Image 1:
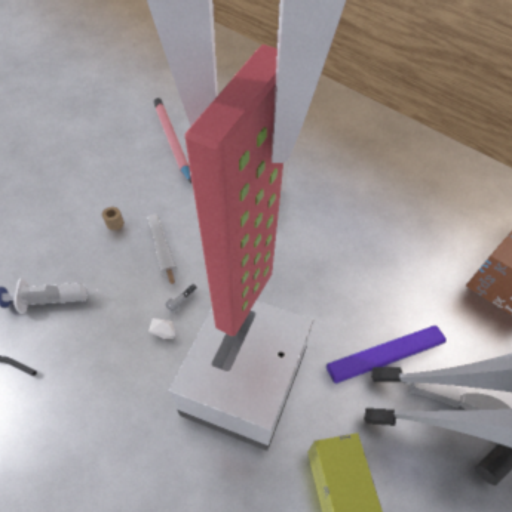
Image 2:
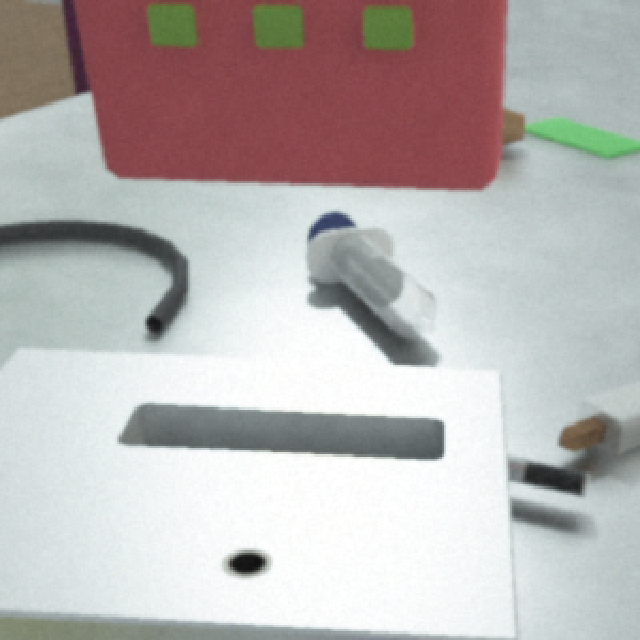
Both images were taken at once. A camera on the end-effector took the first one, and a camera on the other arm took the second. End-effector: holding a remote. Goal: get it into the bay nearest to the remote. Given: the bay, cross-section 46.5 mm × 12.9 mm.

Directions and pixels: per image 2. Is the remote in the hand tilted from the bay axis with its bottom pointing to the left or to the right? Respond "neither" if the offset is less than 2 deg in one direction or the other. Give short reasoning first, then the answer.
Bottom at [305, 172]
10 mm back along its center line: [298, 83]
If it were straight, that would be at [303, 82]
The difference has a component of 4.4 px to the left
At about 8.88 px/mm, that's 4.4 / 8.88 = 0.5 mm
Its back end leans asin(0.5 / 10) = 3° that way, so its bottom points to the right
So: Right

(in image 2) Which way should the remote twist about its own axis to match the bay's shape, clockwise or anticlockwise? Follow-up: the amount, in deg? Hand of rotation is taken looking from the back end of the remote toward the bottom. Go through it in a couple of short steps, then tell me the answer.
Across its bottom, its midline runs from [132, 166] to [486, 178]
Matched to the bay, that would run from [126, 172] to [487, 172]
So it's rolled about 6° clockwise
So: Anticlockwise, 6 deg

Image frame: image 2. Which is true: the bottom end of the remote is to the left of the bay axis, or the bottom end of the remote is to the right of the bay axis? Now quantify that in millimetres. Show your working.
Bottom at [305, 172], bay at [285, 431]
Gap along the axis ≈ 38.8 mm
Pushed straight in, it lands at [312, 451]
Its miss has a component of 26.1 px to the right
Scale that way ≈ 7.05 px/mm
Offset = 26.1 / 7.05 = 3.7 mm
So: Right, 3.7 mm

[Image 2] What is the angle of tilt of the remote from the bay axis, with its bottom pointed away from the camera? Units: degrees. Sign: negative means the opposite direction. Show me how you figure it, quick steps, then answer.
Bottom at [305, 172]
10 mm back along its center line: [298, 83]
If it were straight, that would be at [303, 82]
The difference has a component of 0.2 px nearer to the camera
At about 2.01 px/mm, that's 0.2 / 2.01 = 0.1 mm
Its back end leans asin(0.1 / 10) = 1° that way, so its bottom points further from the camera
So: 1

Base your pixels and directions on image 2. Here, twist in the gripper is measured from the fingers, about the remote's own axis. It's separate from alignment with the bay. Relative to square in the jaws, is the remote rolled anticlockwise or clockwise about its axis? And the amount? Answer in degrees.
Clockwise, 28 deg

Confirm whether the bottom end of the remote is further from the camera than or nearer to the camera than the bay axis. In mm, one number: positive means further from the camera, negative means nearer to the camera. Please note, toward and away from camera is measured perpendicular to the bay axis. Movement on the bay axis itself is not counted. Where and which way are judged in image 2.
-5.9

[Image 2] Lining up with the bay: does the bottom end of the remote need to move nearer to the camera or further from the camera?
Further

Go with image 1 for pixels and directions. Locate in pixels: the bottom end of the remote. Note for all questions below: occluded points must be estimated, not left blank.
[244, 300]

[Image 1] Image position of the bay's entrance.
[234, 338]

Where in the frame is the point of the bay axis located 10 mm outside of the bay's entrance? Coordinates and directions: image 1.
[234, 330]

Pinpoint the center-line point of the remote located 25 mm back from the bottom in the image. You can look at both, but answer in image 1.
[244, 273]

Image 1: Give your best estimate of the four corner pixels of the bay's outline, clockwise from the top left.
[239, 306], [257, 312], [229, 372], [210, 365]

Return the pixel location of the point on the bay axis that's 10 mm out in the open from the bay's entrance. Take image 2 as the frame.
[282, 368]

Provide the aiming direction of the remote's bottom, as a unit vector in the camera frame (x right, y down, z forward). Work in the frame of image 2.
[0.02, 0.81, 0.58]

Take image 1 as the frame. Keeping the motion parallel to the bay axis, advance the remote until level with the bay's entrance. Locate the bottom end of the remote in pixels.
[244, 335]
